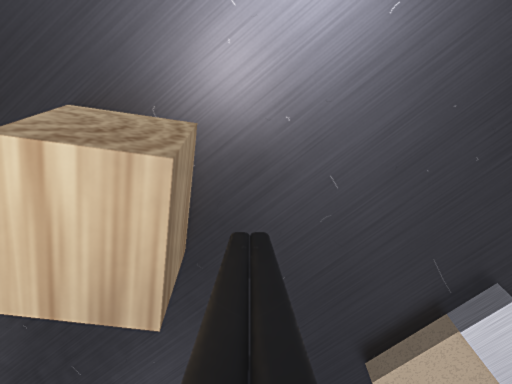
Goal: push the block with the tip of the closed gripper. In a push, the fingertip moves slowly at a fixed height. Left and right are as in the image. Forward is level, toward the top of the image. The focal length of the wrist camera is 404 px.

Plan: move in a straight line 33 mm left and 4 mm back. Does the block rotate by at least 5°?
Yes.
